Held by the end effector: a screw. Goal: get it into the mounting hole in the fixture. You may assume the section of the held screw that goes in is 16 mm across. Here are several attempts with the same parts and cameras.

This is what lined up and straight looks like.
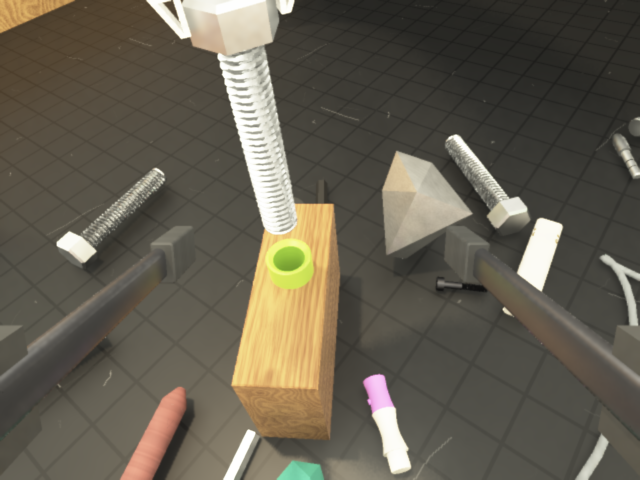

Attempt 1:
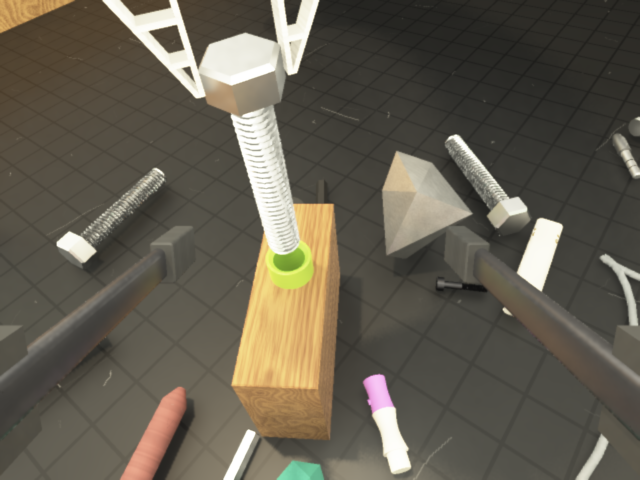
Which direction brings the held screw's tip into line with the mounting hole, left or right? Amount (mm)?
0 mm
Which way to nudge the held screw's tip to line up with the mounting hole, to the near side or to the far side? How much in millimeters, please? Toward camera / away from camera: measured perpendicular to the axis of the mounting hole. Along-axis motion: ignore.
Near side, 4 mm
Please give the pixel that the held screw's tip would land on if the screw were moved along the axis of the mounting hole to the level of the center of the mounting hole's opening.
(286, 250)

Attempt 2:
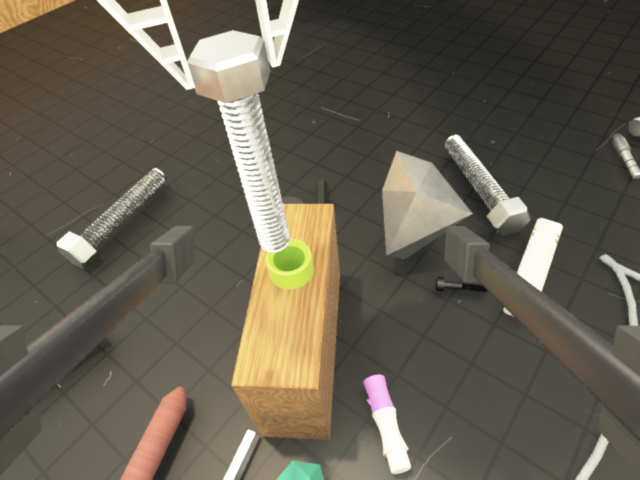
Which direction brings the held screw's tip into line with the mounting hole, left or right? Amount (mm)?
Right, 5 mm
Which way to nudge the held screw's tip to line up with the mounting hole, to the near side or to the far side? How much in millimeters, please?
Near side, 9 mm
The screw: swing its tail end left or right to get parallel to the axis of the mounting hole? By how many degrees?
0°
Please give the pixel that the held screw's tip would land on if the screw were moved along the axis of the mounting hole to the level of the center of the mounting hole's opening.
(276, 245)

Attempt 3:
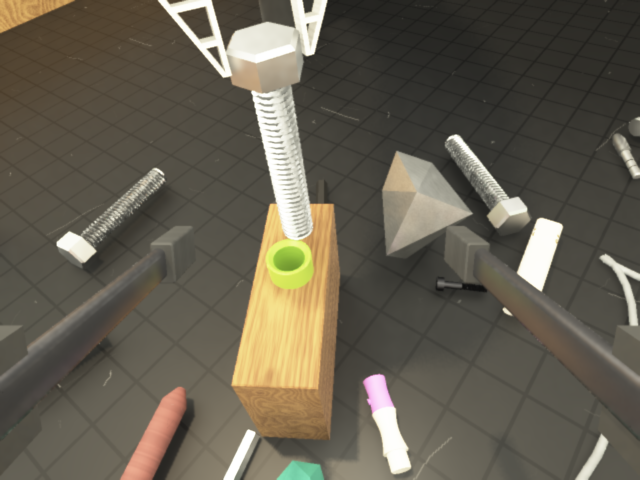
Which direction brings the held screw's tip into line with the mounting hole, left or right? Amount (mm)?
Left, 8 mm
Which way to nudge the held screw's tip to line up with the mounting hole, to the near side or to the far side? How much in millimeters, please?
Near side, 15 mm
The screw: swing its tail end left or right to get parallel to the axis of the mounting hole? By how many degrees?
0°
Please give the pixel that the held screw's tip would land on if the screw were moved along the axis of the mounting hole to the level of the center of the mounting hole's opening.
(298, 231)

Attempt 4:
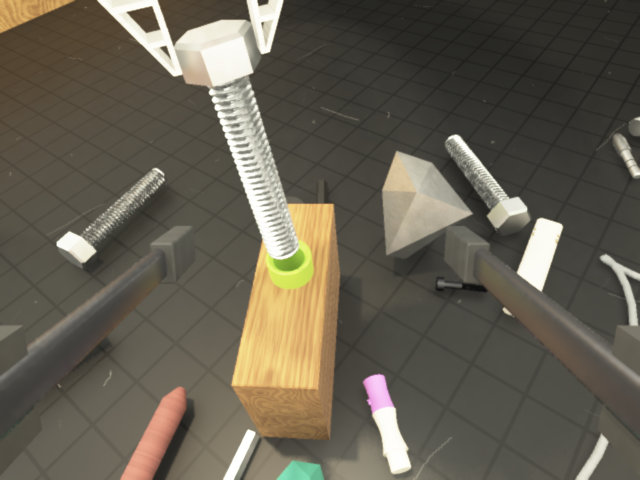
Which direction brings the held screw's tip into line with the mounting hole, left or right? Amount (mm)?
Right, 1 mm
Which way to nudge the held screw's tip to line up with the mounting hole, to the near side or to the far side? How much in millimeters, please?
Far side, 2 mm
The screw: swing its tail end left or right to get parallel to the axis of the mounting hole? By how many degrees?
Right, 4°
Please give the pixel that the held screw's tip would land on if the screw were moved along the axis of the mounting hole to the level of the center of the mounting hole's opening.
(286, 260)

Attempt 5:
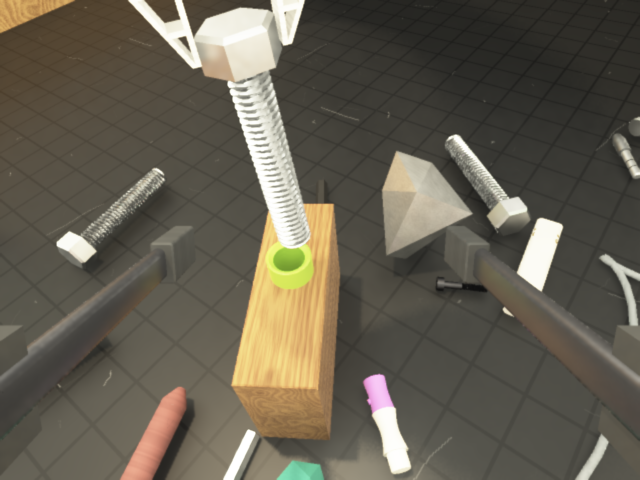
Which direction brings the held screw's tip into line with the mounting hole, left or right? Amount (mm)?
Left, 5 mm
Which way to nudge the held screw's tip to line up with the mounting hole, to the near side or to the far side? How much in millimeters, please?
Near side, 1 mm
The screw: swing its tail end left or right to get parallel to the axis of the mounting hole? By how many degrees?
Right, 3°
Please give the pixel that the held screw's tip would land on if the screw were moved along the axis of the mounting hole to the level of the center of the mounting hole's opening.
(298, 253)

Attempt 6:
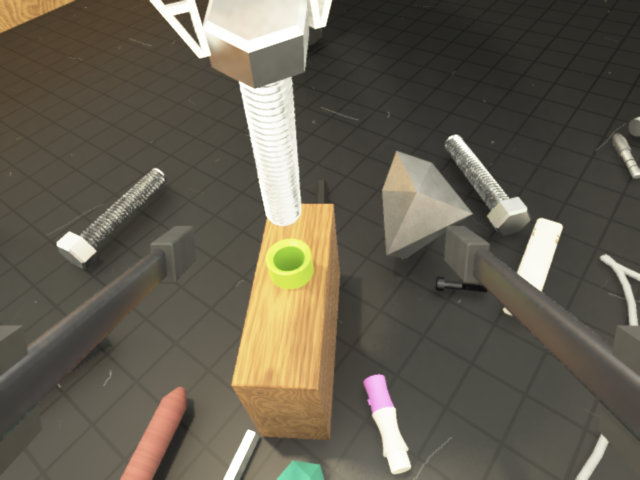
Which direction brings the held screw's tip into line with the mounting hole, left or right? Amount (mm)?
Left, 2 mm
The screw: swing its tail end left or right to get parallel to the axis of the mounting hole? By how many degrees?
Left, 2°
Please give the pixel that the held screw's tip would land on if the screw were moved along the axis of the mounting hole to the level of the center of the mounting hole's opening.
(293, 255)

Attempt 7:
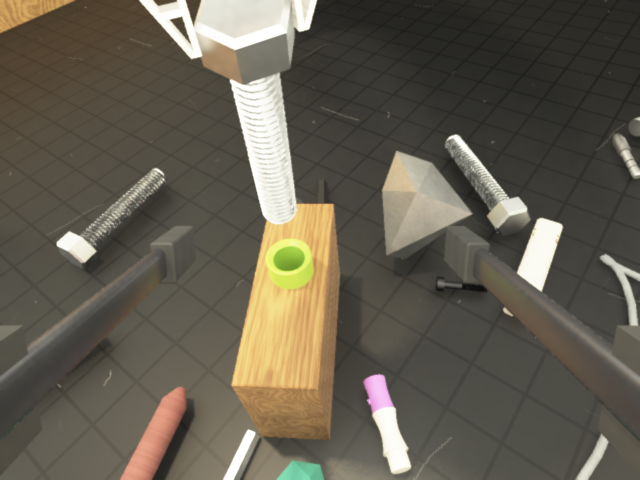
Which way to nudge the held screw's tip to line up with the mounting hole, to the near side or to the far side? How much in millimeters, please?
Near side, 5 mm
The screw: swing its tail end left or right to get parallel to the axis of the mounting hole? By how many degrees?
Left, 1°
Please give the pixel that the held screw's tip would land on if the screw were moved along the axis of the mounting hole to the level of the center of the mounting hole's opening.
(288, 247)
